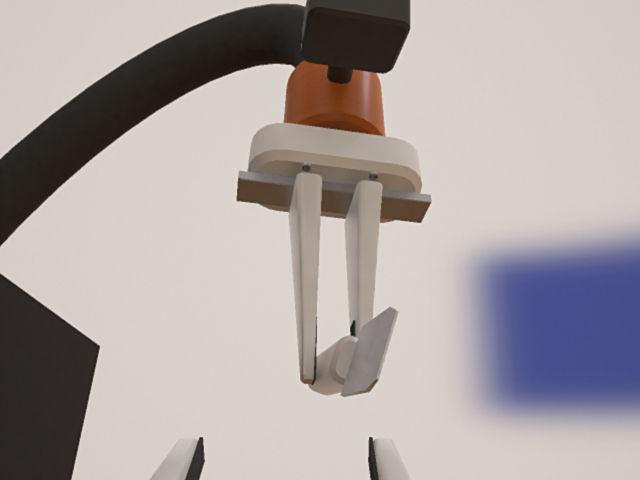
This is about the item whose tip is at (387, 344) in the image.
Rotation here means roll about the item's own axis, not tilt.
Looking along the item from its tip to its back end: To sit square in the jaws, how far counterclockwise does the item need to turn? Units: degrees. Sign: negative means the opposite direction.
15
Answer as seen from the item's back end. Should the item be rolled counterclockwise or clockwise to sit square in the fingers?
Clockwise
